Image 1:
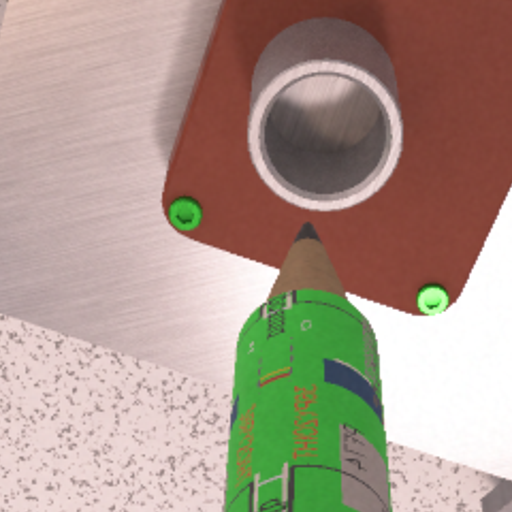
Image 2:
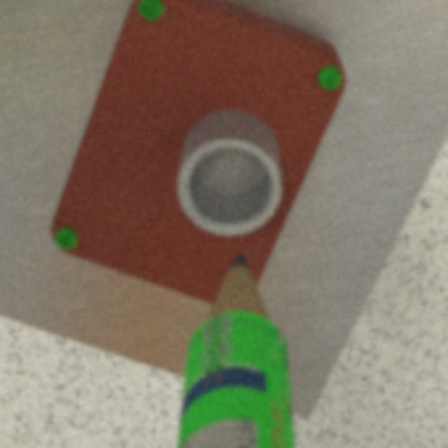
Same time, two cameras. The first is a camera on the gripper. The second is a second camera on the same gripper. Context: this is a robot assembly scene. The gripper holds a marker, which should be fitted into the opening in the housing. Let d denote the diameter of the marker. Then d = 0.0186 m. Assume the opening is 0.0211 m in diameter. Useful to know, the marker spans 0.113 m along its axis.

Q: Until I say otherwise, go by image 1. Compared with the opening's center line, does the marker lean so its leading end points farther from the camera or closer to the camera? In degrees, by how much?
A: 0 deg
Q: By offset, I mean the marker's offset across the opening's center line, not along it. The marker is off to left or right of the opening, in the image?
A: Left
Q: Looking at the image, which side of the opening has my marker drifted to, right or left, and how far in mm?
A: Left, 3.1 mm
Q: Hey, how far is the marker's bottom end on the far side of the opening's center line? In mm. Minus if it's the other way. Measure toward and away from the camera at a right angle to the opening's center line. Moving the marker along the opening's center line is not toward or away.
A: -0.1
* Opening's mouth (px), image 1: [325, 138]
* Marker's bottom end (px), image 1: [307, 227]
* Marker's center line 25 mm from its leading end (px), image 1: [307, 299]
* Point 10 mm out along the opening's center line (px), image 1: [325, 158]
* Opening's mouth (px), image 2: [229, 188]
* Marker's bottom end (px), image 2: [240, 255]
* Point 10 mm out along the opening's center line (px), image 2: [228, 203]
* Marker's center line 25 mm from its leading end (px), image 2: [238, 311]
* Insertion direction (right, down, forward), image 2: [-0.01, -0.35, 0.94]
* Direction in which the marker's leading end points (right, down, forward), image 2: [-0.01, -0.35, 0.94]
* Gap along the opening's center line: 39.4 mm
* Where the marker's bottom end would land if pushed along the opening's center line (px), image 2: [241, 189]
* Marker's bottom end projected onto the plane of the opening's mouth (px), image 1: [307, 137]
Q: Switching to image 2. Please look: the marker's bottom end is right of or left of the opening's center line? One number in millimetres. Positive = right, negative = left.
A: +3.1
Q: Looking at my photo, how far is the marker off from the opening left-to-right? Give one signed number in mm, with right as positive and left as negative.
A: +3.1 mm
